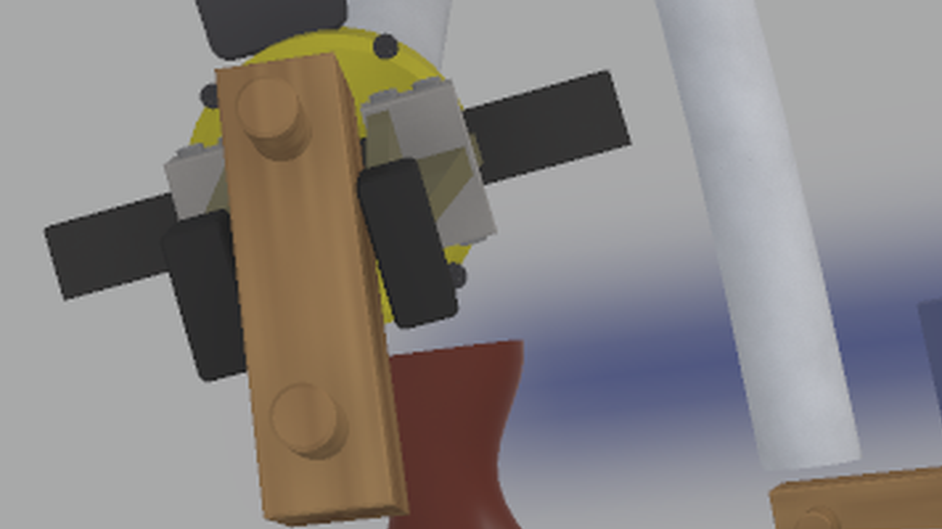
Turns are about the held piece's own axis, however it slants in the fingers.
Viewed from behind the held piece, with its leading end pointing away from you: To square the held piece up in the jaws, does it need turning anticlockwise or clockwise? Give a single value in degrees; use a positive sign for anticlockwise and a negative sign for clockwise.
-8

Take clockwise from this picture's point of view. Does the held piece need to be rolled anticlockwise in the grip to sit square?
yes

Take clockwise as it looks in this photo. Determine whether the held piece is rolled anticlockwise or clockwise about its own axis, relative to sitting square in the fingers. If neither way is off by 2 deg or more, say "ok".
clockwise

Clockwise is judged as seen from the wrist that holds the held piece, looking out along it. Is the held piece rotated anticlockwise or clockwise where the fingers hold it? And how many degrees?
anticlockwise, 8 deg
